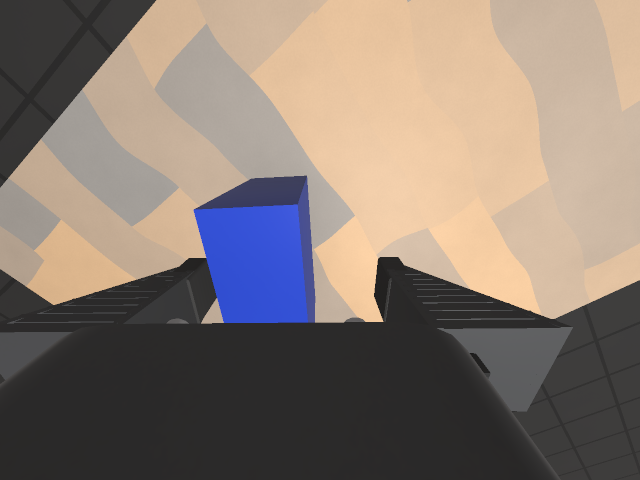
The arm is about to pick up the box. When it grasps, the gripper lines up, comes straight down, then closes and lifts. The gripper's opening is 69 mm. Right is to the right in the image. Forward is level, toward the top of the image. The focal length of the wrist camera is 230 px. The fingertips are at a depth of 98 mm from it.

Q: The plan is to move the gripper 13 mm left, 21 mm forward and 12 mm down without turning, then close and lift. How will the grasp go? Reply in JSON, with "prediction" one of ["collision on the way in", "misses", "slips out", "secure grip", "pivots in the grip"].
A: {"prediction": "secure grip"}

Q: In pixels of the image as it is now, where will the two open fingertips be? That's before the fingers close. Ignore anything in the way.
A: [188, 222] and [345, 222]

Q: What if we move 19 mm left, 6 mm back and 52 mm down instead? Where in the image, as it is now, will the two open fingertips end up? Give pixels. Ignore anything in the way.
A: [219, 243] and [327, 242]

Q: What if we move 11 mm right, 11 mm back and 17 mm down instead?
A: [253, 278] and [387, 278]
